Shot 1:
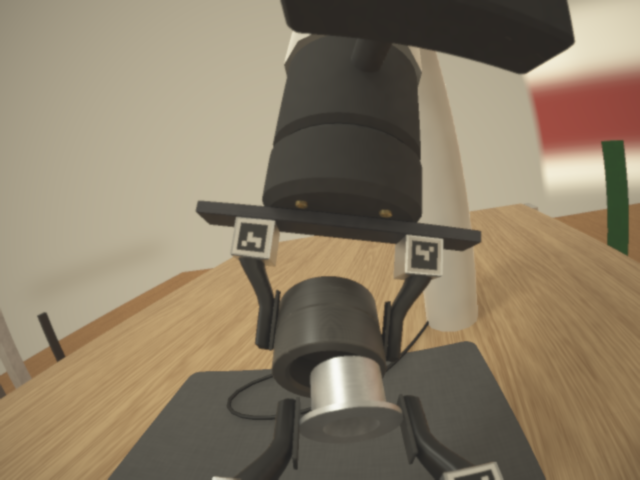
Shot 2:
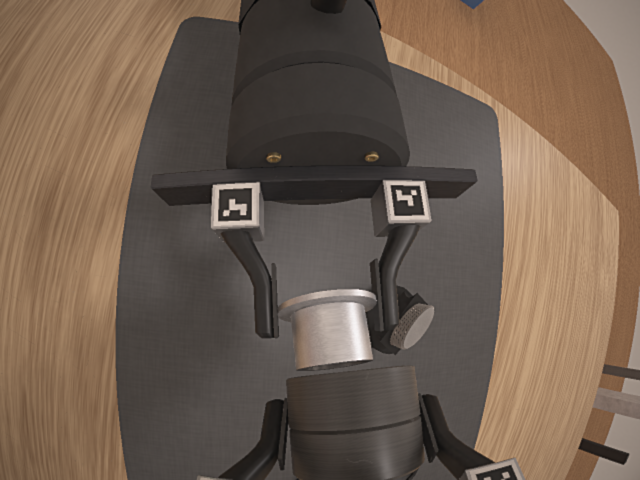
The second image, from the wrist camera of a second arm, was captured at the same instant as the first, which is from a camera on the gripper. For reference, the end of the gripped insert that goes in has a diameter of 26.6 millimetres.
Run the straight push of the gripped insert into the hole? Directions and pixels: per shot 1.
Not yet. Swing the gripped insert's back end 2.6° left, pivoting on its leading end. Shift the gripped insert 0.006 m left and 0.005 m away from the camera. Then push it straight in.
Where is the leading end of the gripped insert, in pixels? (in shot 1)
(345, 375)
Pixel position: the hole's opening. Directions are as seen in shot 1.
(329, 375)
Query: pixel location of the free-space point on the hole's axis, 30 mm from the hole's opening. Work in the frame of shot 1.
(330, 445)
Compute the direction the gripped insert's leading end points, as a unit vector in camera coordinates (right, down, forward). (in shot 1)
[-0.05, -0.58, 0.82]
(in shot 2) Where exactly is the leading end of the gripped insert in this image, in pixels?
(334, 366)
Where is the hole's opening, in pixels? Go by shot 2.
(350, 374)
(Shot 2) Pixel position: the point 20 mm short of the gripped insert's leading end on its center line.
(327, 311)
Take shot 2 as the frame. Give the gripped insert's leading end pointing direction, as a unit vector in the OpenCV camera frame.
[0.12, 0.88, -0.46]
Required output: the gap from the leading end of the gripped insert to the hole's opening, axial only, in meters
0.003 m
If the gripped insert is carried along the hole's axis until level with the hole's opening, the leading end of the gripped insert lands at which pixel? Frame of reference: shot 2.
(335, 375)
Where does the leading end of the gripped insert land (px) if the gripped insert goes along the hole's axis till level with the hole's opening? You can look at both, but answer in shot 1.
(345, 368)
